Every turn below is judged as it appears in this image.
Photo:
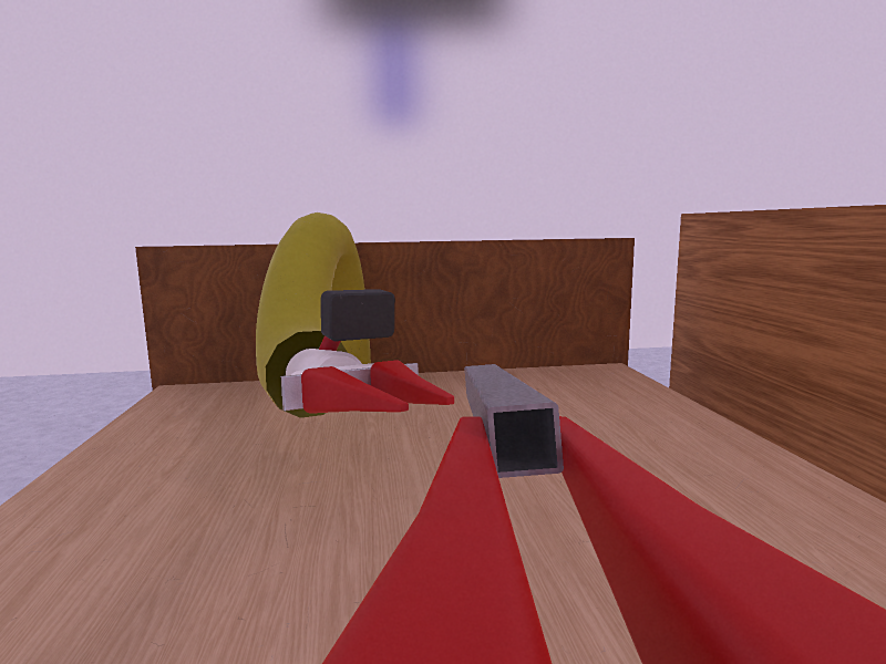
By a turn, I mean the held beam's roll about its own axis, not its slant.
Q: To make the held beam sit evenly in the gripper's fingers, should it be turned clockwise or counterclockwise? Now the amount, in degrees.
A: clockwise, 4°
